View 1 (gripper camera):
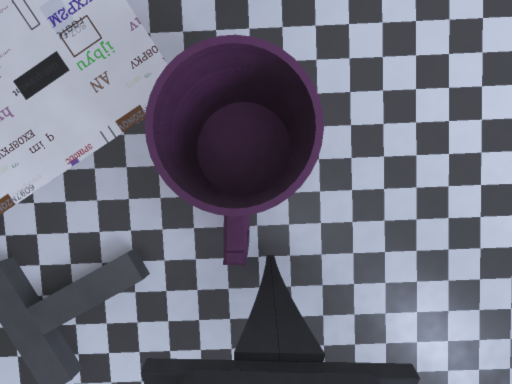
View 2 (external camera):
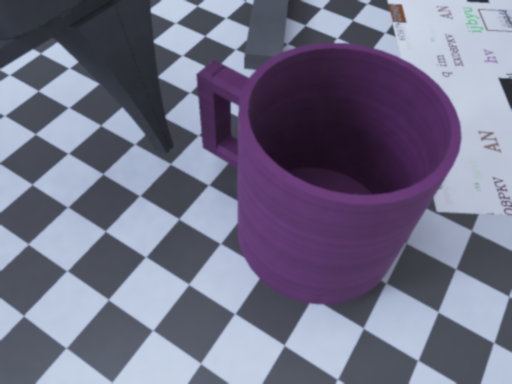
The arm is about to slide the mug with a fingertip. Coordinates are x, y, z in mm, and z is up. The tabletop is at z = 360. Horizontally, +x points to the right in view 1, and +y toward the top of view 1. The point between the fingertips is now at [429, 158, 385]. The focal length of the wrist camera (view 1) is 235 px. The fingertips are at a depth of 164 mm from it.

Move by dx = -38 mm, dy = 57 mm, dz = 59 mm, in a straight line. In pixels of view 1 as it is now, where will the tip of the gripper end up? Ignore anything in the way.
[189, 175]

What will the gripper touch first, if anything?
The mug

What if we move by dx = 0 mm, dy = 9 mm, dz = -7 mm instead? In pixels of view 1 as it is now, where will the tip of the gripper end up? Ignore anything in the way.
[269, 243]

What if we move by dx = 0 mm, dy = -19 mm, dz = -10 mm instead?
[269, 279]
